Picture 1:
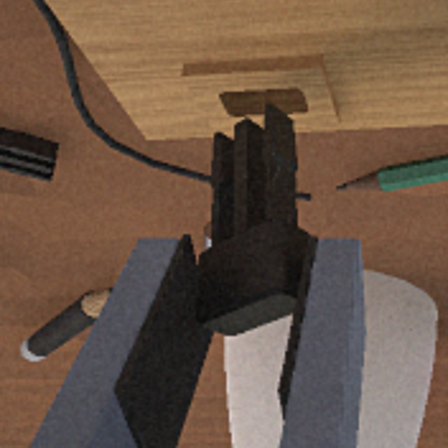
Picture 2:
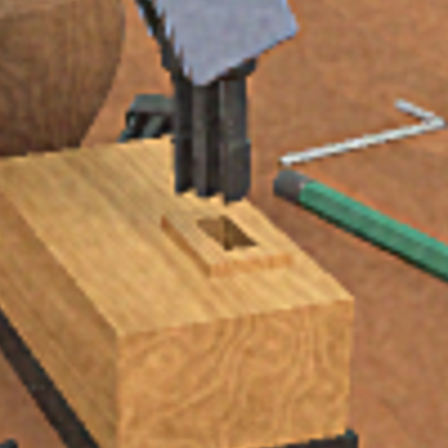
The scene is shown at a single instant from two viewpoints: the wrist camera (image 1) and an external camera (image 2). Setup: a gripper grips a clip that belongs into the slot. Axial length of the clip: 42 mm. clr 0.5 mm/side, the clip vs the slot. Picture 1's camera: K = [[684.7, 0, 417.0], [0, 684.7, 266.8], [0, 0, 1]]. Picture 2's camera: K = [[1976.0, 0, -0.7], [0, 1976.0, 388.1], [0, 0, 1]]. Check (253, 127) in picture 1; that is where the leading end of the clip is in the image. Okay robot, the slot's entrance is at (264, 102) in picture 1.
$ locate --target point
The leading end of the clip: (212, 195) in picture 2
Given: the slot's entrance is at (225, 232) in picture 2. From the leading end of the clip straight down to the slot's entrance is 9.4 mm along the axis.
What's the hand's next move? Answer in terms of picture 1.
Tilt the clip's back end 7° left and 3° farther from the camera, pivoting on its tip. Turn it 26° clockwise, as seen from its back end. Shift the clip 0.15 cm right and 0.32 cm farther from the camera. Then push it straight in.
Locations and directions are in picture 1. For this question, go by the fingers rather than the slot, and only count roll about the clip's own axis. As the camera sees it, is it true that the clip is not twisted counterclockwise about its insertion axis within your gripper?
No
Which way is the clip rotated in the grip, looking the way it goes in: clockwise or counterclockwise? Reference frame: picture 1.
counterclockwise
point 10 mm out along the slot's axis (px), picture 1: (259, 140)
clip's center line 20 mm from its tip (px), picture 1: (254, 209)
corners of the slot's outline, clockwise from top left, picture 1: (216, 92), (301, 87), (310, 112), (229, 117)
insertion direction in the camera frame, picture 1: [0.01, -0.90, 0.45]
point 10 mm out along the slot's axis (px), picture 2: (226, 190)
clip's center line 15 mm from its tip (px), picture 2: (210, 128)
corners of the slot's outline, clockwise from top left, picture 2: (192, 220), (226, 215), (259, 245), (224, 251)
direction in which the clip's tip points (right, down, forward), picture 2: [0.06, 0.93, 0.36]
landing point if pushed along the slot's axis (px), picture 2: (211, 235)
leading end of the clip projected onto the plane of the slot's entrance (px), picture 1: (258, 92)
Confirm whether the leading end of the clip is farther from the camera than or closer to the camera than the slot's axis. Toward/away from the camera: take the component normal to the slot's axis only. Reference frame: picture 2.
closer
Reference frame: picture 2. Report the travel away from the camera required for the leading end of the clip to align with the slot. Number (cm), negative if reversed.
+0.16
